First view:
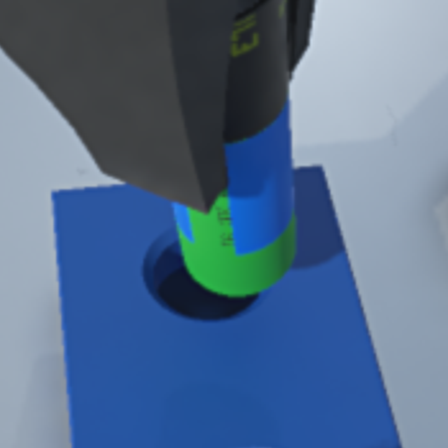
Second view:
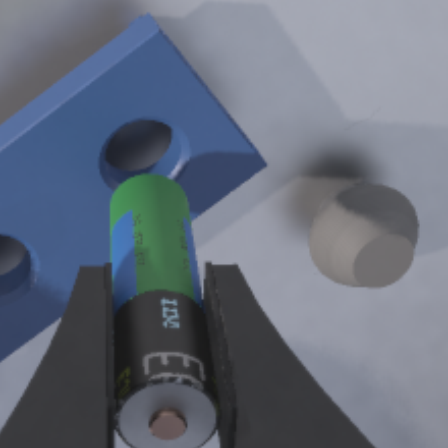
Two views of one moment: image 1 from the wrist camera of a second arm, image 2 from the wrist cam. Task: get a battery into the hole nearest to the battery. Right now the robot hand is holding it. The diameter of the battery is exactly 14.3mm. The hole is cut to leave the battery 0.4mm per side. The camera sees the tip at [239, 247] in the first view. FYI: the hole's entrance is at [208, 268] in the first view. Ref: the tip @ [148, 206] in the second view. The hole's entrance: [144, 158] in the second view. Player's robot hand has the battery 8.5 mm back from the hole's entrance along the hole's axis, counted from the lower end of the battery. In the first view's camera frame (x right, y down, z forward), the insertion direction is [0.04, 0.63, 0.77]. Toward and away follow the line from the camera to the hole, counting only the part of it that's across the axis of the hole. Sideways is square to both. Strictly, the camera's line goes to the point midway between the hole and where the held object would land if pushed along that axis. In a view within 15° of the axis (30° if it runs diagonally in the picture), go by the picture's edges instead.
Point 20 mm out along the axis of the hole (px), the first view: [211, 164]
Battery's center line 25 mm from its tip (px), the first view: [224, 130]
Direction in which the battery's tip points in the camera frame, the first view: [0.14, 0.50, 0.86]
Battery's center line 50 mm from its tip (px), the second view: [167, 420]
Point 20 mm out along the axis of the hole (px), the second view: [172, 219]
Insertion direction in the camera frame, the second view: [-0.22, -0.40, 0.89]
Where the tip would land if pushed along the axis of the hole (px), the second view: [138, 180]
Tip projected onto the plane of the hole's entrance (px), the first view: [236, 289]
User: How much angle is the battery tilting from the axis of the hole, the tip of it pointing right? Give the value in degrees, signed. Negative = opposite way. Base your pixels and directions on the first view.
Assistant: 5.5
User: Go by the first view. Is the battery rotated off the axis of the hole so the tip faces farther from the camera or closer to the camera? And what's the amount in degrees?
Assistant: Farther, 9.7°
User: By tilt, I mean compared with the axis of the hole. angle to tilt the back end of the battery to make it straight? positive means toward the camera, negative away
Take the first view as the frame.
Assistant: -9.7°
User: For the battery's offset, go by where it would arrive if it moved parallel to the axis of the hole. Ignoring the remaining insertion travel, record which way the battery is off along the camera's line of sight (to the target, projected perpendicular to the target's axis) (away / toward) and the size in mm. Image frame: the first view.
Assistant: Toward, 3 mm
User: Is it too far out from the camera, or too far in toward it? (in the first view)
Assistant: Too far in toward the camera, 3 mm.
